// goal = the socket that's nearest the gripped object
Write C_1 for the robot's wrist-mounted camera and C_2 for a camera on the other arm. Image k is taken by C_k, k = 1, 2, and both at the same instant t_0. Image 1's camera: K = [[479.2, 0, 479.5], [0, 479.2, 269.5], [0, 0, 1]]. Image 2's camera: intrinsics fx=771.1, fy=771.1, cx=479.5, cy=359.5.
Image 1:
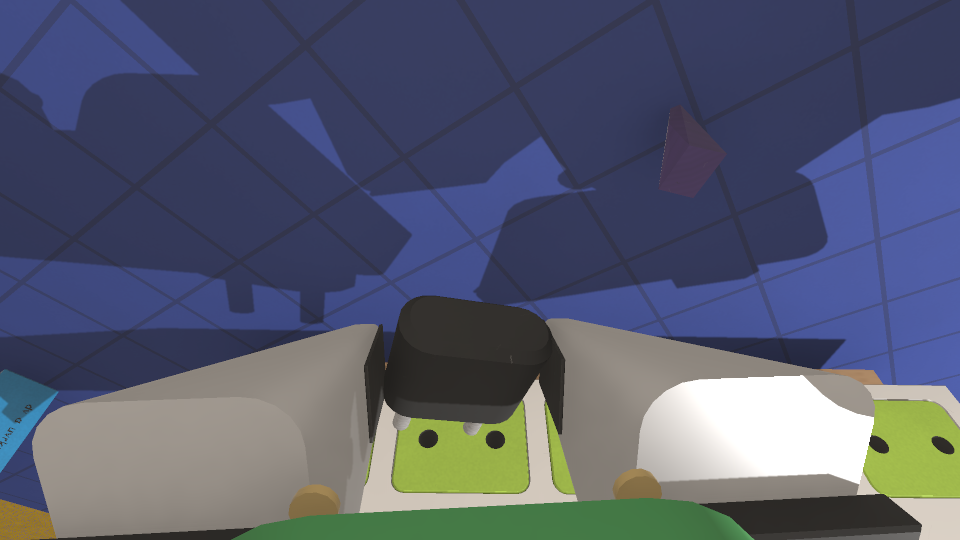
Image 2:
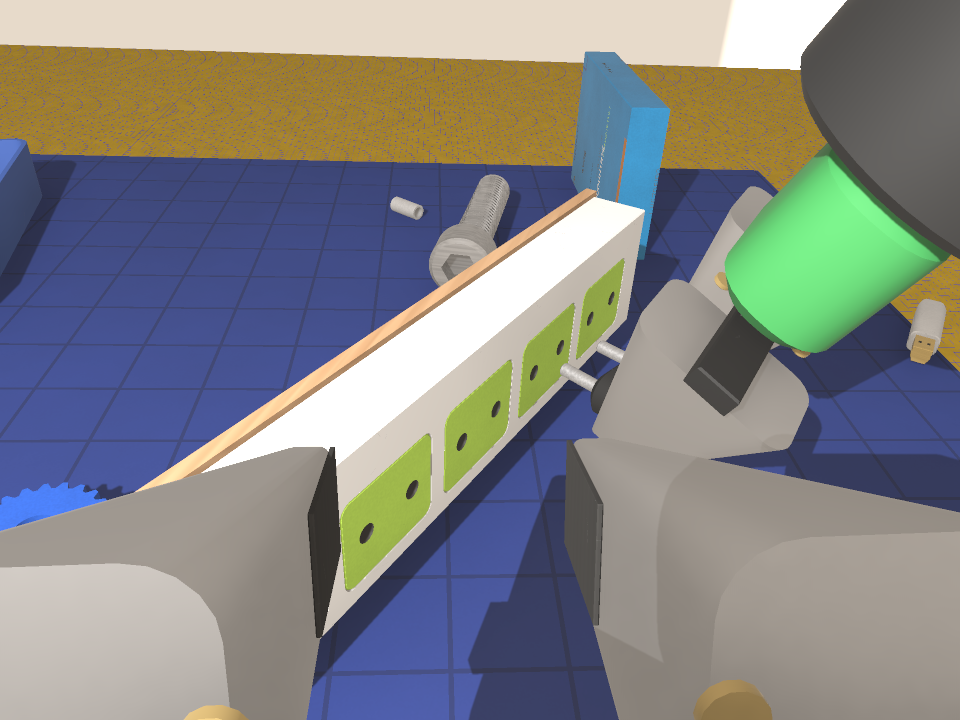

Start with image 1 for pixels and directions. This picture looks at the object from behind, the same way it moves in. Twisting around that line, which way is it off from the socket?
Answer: Counterclockwise.
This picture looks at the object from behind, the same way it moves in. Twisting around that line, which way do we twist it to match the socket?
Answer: Clockwise.
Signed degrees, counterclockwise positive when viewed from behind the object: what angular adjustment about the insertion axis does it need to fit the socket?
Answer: -3.4
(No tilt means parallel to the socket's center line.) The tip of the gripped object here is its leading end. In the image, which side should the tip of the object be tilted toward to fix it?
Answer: Right
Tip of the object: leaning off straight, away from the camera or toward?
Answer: Away
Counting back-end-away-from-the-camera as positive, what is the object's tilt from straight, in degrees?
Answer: -1.8 degrees
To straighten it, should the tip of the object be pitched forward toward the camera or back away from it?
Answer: The tip should be pitched forward toward the camera.
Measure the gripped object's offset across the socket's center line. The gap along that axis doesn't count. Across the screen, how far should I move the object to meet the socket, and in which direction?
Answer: 7.0 mm to the right
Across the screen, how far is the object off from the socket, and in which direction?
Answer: 7.0 mm to the left
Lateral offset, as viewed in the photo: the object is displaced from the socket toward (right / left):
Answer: Left
